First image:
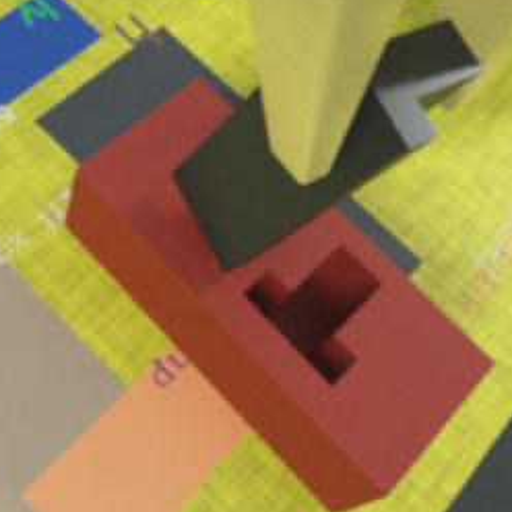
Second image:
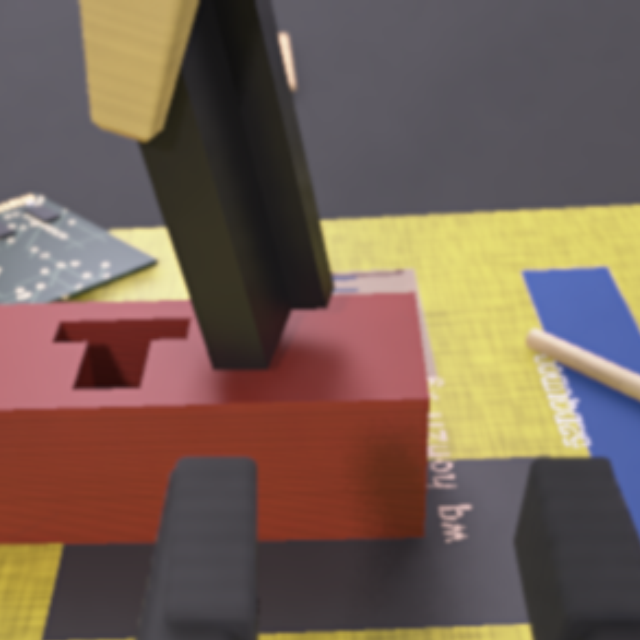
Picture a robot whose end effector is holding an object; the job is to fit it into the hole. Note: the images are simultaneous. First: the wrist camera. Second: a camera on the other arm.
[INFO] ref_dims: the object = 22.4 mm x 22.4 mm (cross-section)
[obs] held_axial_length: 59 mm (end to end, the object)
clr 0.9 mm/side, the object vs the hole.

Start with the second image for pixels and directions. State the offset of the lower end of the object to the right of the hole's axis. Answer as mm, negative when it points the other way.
+24.8
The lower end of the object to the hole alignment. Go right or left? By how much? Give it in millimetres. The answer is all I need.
left, 24.8 mm
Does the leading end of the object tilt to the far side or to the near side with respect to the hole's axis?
far side
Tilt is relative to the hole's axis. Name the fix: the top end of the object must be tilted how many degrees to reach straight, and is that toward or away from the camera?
5 degrees away from the camera
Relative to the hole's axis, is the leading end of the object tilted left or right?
right
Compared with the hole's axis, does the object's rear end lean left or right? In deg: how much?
left, 11 degrees
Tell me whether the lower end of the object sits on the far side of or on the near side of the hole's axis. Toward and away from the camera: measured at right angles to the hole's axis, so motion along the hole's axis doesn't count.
near side
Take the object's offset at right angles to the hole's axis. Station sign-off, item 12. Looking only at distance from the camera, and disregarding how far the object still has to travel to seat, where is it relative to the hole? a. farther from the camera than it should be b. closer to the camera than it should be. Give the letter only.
b
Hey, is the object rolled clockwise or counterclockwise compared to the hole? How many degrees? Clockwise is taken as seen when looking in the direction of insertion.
clockwise, 14 degrees
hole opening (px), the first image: (325,300)
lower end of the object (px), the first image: (240,204)
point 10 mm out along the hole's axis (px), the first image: (343,283)
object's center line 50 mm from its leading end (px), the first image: (385,89)
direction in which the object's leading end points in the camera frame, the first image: [-0.38, 0.42, 0.82]
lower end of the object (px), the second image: (258,328)
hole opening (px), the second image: (116,352)
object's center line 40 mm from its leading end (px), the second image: (195,108)
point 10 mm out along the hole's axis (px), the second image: (108,300)
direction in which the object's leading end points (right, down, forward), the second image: [0.22, 0.69, 0.69]
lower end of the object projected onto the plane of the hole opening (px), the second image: (259,347)
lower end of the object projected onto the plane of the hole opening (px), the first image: (235,212)
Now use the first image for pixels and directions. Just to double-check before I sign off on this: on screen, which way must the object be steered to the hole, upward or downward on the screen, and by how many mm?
Downward, 17.7 mm
